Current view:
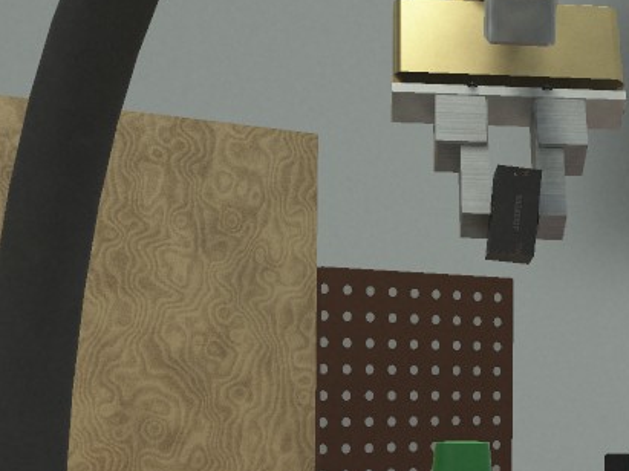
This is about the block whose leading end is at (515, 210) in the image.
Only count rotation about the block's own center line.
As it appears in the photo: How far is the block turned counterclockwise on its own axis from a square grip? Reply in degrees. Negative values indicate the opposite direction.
-5
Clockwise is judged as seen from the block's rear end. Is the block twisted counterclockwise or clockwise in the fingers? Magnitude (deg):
Counterclockwise, 5 degrees
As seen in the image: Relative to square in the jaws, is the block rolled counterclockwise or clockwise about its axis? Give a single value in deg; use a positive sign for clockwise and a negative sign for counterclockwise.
+5
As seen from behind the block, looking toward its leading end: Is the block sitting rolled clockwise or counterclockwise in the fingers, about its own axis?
Counterclockwise
